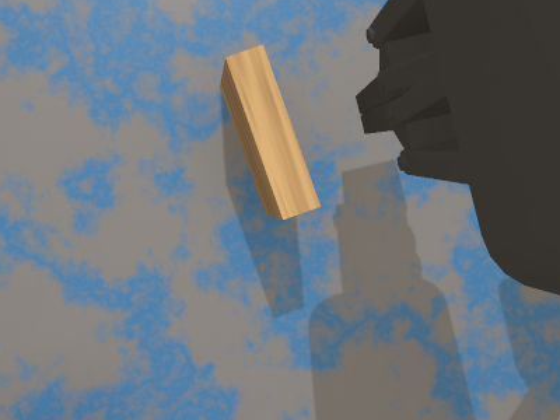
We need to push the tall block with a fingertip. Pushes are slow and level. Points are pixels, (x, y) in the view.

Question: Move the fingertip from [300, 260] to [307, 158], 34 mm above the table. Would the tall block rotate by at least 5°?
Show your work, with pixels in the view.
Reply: In the view, it goes mostly up.
The center of mass is at [264, 139].
The push's line passes right of the center of mass.
Pushing up, right of the center of mass, turns it counterclockwise.
Answer: Yes
